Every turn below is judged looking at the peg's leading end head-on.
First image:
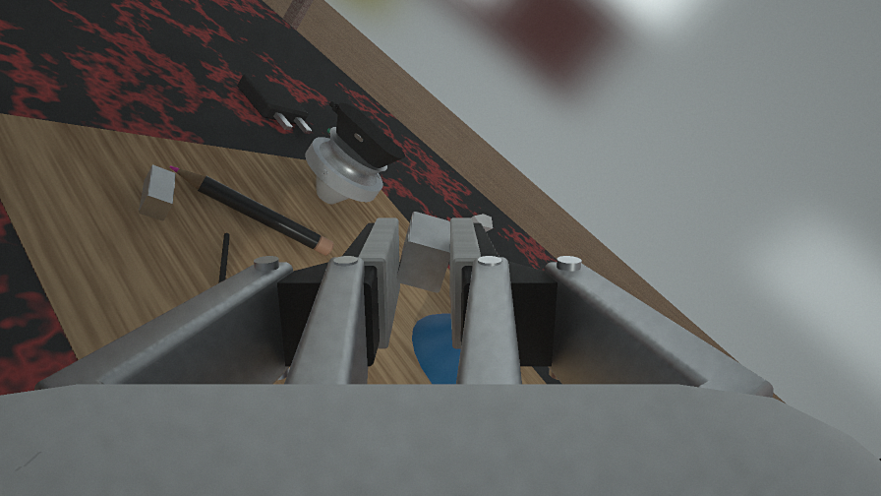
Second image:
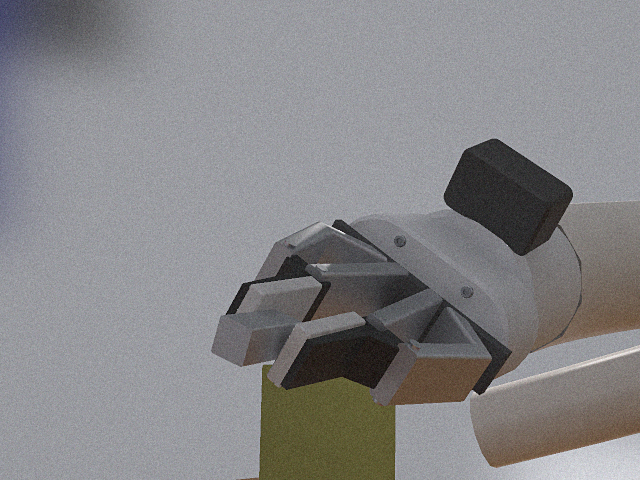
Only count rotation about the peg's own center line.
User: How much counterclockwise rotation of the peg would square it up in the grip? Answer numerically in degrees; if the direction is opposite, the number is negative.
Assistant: -16
